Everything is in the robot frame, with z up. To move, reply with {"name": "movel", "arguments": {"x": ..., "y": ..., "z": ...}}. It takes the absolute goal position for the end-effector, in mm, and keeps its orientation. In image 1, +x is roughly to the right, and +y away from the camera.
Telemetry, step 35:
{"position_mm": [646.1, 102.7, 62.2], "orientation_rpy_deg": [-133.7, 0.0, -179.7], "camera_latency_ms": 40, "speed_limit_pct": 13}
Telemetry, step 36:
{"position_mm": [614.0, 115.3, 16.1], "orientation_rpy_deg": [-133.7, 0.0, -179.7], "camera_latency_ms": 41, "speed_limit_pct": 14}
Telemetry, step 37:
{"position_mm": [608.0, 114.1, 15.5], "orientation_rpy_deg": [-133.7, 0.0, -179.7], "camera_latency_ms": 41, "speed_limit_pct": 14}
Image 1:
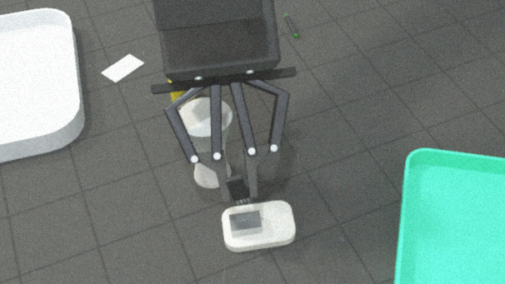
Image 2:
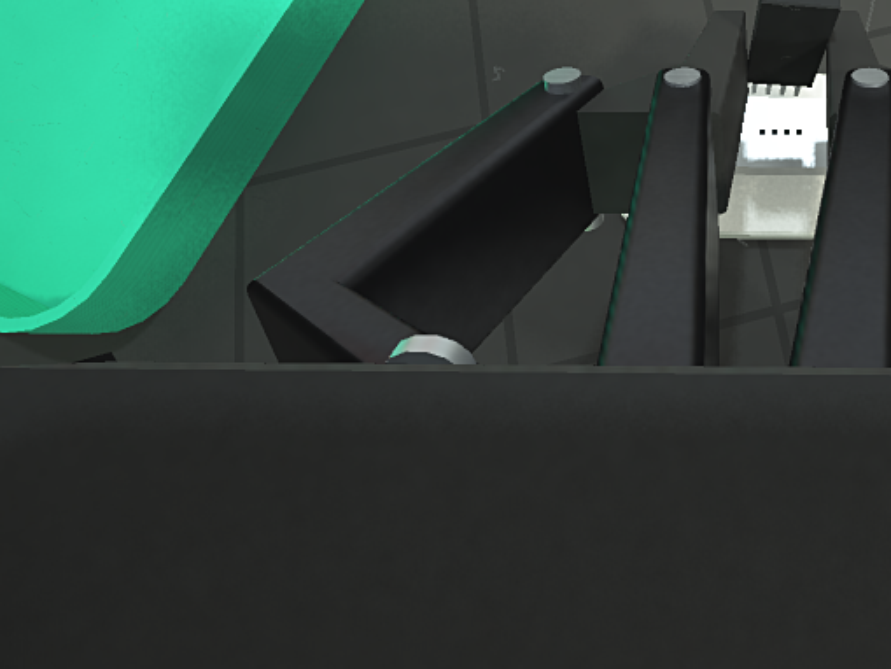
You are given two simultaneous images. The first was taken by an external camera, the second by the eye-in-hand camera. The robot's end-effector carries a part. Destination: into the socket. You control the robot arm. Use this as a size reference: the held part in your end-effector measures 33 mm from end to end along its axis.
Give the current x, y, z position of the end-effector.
[608.0, 114.1, 15.5]
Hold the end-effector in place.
{"name": "movel", "arguments": {"x": 608.0, "y": 114.1, "z": 15.5}}
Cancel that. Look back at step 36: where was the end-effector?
[614.0, 115.3, 16.1]
